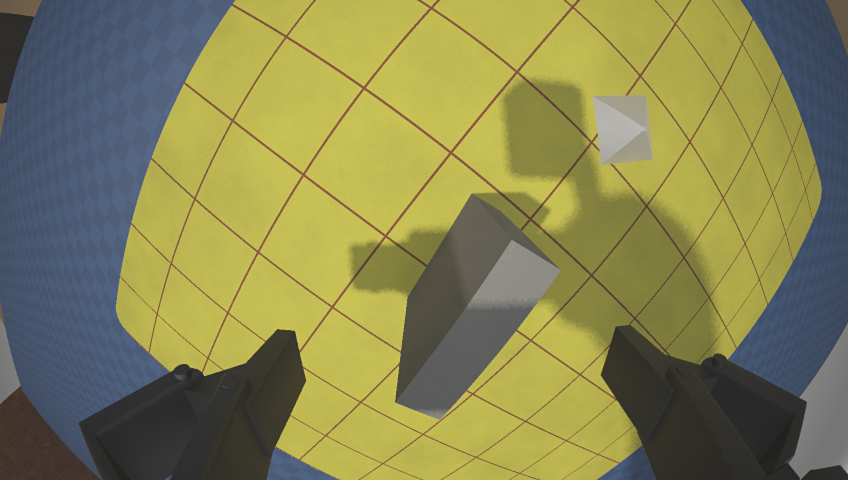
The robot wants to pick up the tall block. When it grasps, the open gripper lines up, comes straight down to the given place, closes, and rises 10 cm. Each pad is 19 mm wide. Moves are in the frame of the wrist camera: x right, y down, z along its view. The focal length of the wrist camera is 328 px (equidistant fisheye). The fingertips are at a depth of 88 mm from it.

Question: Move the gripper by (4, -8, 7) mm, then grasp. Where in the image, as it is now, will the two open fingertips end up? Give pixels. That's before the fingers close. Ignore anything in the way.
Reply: (317, 327) and (609, 322)

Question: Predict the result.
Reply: It's held firmly, and lifts cleanly.

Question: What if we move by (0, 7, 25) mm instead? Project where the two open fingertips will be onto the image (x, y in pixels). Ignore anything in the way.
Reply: (326, 353) and (573, 350)
